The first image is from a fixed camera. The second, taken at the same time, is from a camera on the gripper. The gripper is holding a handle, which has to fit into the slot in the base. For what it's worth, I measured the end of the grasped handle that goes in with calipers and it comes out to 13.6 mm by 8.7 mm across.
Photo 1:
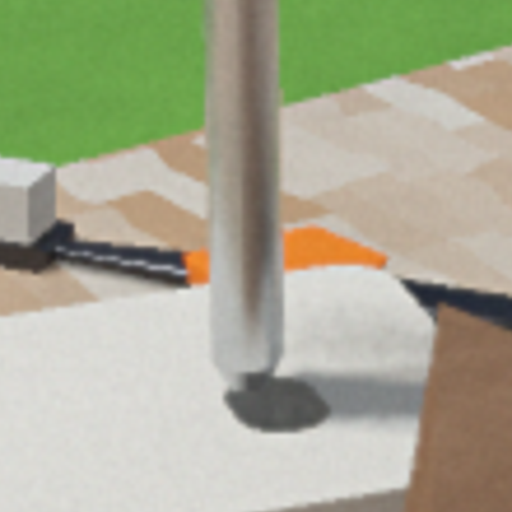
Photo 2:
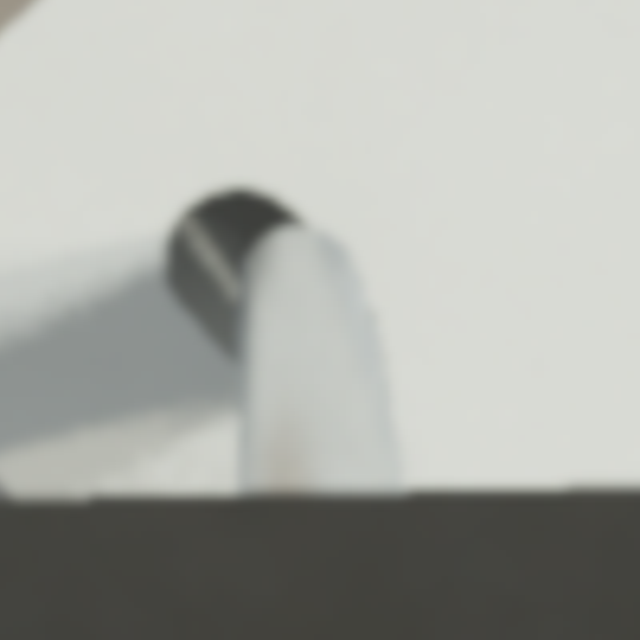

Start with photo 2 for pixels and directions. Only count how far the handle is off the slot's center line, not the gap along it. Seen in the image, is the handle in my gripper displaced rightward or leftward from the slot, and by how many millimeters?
Rightward, 3.7 mm
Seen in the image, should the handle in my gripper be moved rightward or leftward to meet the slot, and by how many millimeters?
Leftward, 3.7 mm
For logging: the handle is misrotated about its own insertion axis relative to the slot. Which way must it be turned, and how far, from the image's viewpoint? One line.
counterclockwise 20 degrees
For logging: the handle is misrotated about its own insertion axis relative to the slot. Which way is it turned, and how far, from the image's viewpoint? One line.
clockwise 20 degrees
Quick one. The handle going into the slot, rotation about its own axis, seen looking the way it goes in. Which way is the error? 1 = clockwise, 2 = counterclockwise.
1
